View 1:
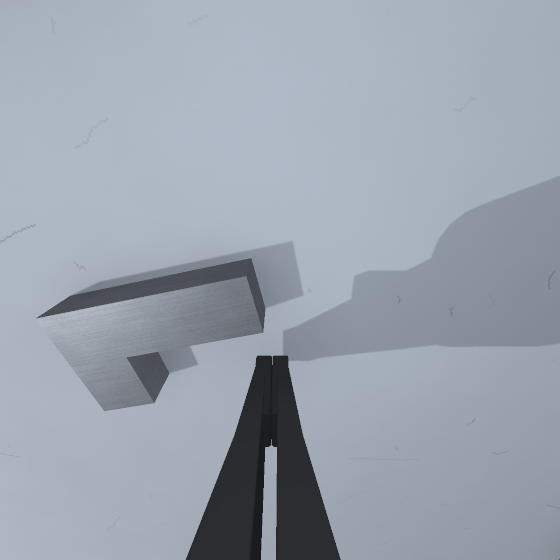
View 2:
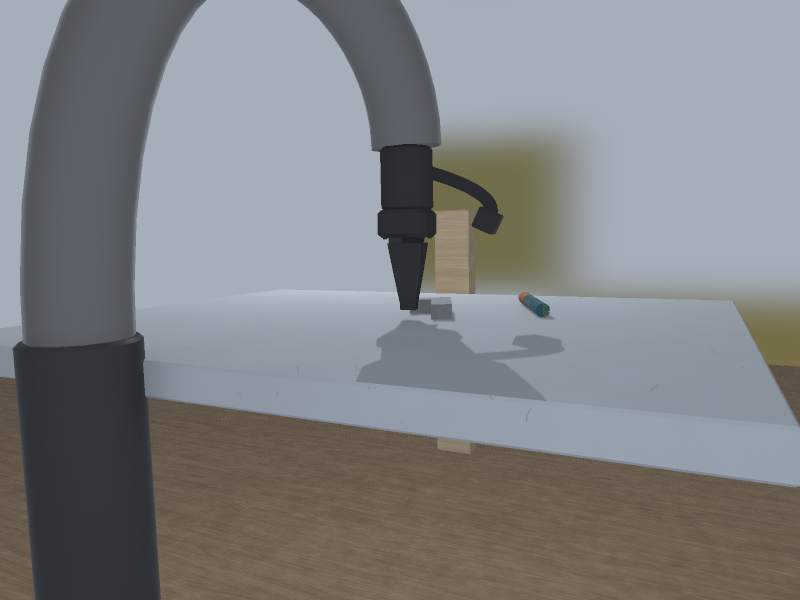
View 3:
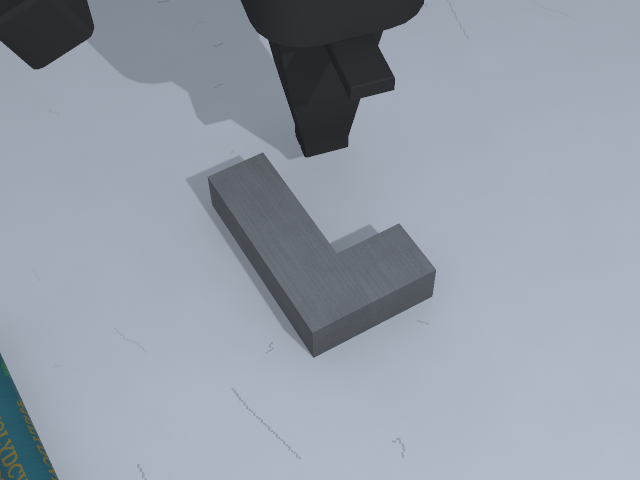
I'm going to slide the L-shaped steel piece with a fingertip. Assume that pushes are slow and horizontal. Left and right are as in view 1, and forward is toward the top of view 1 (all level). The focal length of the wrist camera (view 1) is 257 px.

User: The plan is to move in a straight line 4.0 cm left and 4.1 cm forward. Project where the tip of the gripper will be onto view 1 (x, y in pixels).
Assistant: (162, 287)

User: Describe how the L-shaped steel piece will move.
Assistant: It slides, and turns counterclockwise by about 45° (seen from above).

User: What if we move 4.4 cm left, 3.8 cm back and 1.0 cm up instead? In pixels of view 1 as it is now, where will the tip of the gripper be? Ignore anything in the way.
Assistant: (178, 449)

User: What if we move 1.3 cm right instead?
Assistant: (303, 370)

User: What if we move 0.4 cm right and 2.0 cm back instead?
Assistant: (280, 402)

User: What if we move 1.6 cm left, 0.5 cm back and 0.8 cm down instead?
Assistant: (240, 366)
